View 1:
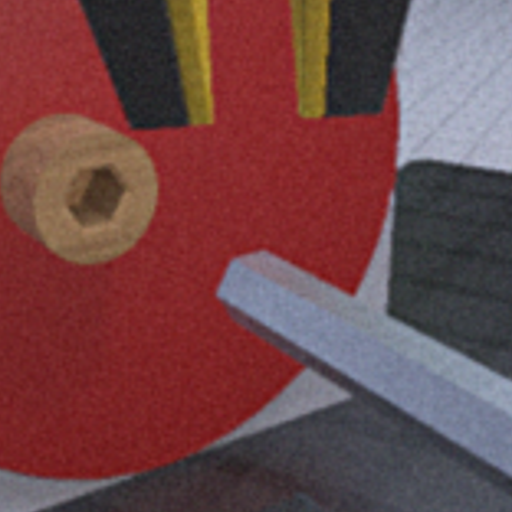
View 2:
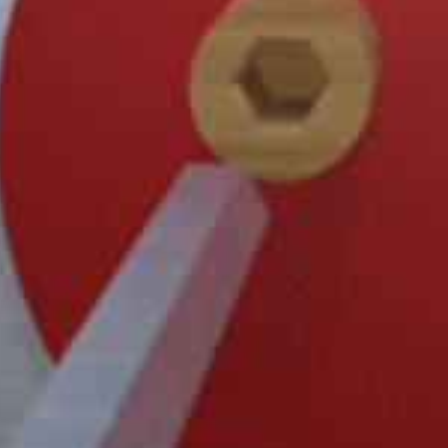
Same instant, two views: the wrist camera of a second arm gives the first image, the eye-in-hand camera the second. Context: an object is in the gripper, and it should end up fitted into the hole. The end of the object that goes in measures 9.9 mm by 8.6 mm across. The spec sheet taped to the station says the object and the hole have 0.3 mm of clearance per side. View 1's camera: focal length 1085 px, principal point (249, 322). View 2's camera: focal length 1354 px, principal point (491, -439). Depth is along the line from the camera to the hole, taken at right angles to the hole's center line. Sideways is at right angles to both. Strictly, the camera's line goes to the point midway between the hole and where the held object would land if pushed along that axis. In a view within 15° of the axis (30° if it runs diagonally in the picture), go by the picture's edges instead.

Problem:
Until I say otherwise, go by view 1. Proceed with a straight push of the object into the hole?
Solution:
Yes. It's lined up and straight, so guide it straight in.
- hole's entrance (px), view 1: (97, 199)
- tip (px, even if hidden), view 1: (246, 284)
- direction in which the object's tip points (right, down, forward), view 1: [-0.57, -0.36, 0.74]
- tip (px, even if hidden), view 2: (214, 212)
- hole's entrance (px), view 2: (281, 85)
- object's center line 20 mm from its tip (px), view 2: (161, 313)
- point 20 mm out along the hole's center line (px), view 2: (253, 139)
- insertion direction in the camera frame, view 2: [-0.01, 0.11, 0.99]
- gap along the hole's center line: 40.8 mm
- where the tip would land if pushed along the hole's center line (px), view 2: (281, 85)
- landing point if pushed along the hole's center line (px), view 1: (97, 198)
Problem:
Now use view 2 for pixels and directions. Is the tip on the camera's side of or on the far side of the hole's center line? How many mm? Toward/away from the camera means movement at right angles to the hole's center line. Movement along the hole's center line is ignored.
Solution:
0.1 mm to the camera's side
